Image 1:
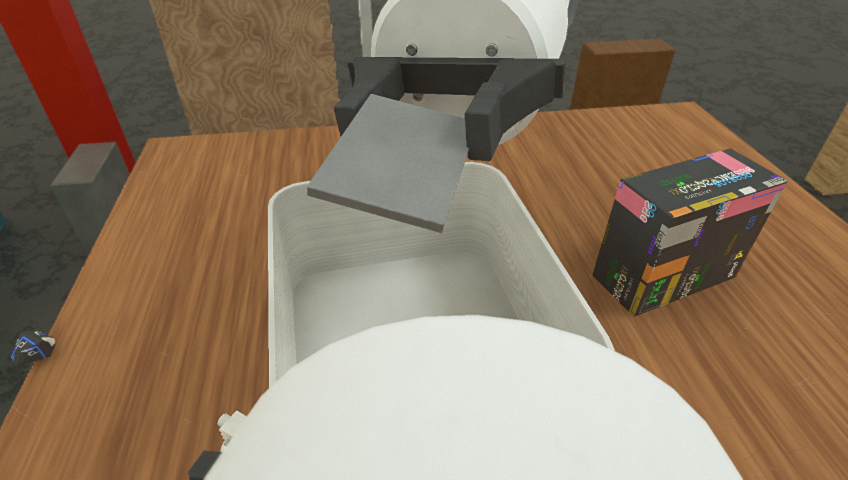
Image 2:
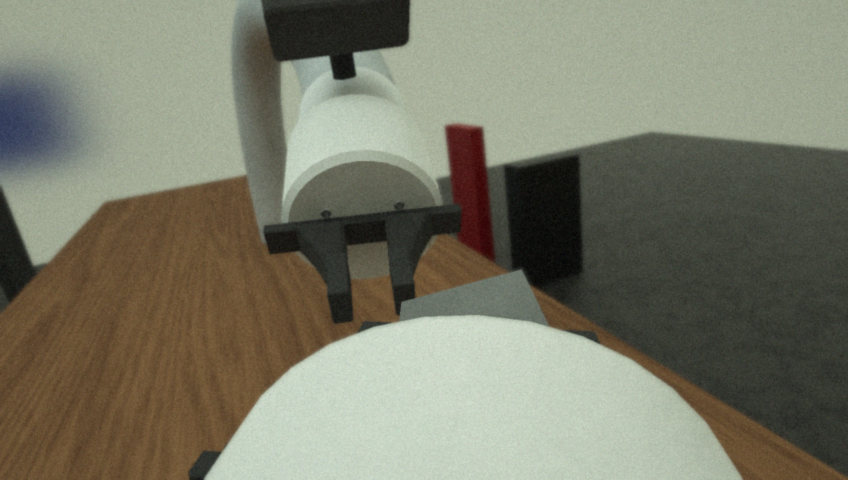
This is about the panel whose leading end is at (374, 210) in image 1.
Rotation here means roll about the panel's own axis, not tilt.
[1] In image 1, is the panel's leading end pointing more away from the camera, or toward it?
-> Toward
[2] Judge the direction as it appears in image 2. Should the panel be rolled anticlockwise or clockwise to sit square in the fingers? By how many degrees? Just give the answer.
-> Clockwise, 16 deg
